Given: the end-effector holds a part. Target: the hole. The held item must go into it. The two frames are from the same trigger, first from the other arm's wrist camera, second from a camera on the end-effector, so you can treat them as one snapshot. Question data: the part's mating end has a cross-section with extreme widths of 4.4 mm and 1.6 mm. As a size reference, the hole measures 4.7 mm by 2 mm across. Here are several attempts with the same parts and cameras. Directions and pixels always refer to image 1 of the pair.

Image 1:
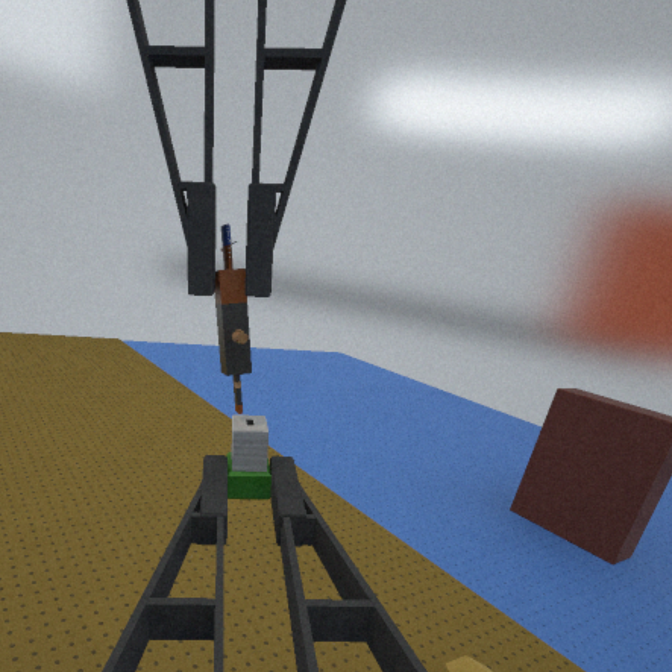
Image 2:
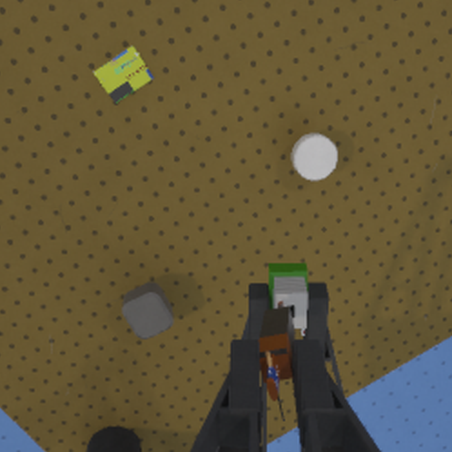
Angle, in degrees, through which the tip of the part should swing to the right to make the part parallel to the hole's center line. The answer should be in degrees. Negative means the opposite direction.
-6
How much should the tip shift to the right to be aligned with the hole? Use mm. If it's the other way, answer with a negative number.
3.6
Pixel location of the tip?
[239, 412]

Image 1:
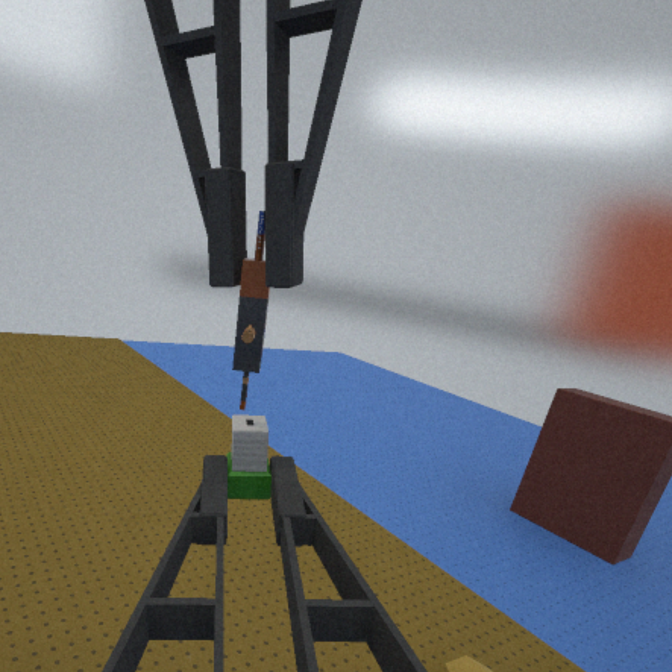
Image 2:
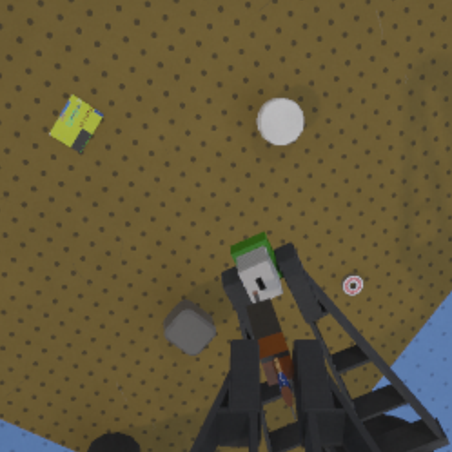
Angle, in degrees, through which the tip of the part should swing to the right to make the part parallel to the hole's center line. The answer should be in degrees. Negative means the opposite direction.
4
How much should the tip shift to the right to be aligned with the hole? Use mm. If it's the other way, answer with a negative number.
2.4
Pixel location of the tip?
[242, 407]

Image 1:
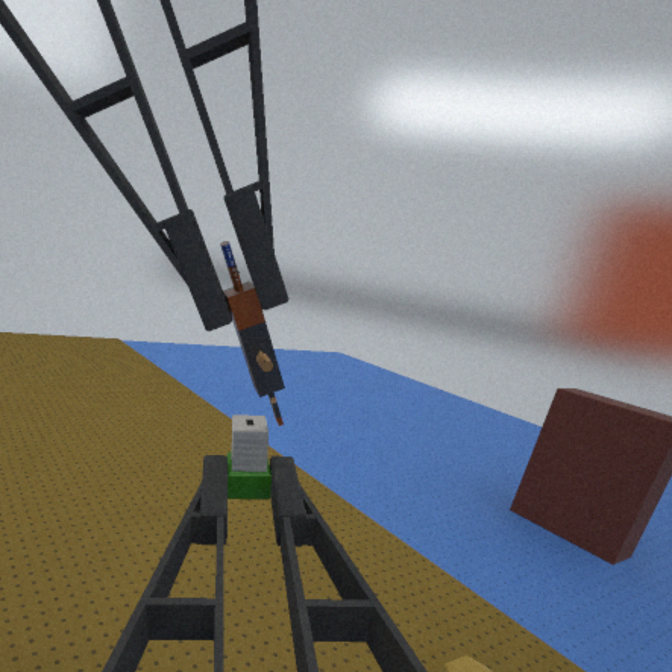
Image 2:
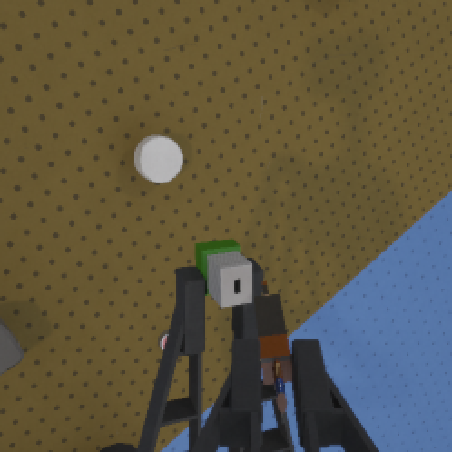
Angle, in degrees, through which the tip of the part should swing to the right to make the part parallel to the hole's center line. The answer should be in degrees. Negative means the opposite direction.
-18
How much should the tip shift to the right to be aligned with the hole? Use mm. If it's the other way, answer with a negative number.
-9.6
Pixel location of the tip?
[279, 422]
